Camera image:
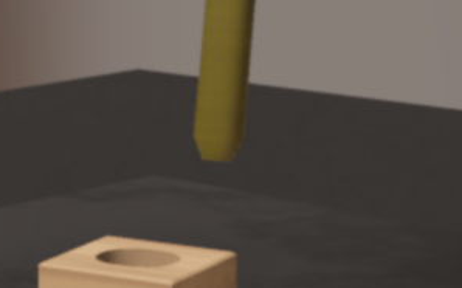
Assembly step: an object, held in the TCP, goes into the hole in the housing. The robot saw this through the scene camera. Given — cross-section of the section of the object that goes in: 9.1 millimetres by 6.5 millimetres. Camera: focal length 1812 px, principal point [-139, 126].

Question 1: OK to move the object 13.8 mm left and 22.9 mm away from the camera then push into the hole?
Not yet. That move goes the wrong way. Swing the object's top 5° left and 7° towards the camera, pivoting on its leading end. Shift the object 13.8 mm left and 22.9 mm towards the camera. Then guide it straight in.

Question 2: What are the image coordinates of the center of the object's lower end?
[216, 159]

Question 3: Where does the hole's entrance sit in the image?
[137, 257]

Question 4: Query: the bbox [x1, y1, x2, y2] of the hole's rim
[95, 248, 180, 267]

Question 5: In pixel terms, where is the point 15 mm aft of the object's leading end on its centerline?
[223, 77]

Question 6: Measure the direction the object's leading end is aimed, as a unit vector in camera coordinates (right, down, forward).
[-0.07, 1.00, 0.07]

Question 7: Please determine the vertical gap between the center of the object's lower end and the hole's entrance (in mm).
12.4

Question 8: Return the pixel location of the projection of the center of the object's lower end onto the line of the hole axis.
[136, 186]
